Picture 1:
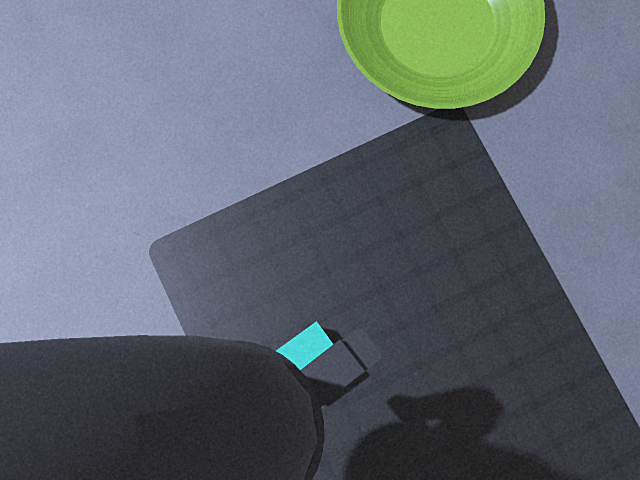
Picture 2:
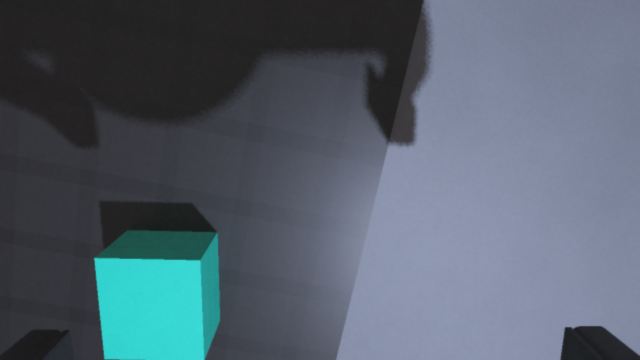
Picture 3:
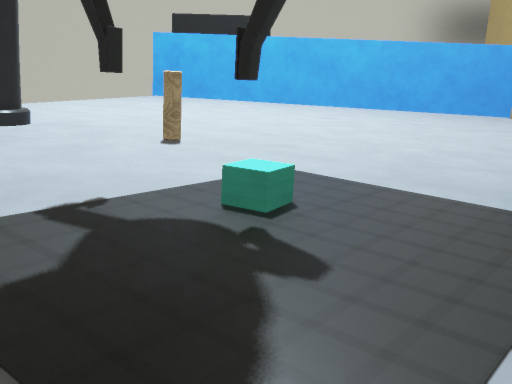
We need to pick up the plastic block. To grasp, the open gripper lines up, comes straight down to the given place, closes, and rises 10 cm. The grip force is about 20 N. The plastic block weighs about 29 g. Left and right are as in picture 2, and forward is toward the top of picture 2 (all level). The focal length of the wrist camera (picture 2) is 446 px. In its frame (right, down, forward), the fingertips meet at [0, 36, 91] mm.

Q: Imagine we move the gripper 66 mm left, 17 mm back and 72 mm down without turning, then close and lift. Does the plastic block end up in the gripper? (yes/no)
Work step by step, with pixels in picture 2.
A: Open fingertips: [5, 276] and [273, 274]
Their height above the table: 7 mm
Way in: clear.
The fingers overlap it by 19 mm from their tips.
Width at the pads: 33 mm
Once gripped, the pads press on it head-on.
Weight: about 29 g
Center of mass: [164, 292], 4 mm horizontally from the middle of where it's gripped
The pads can hold that.
Answer: yes
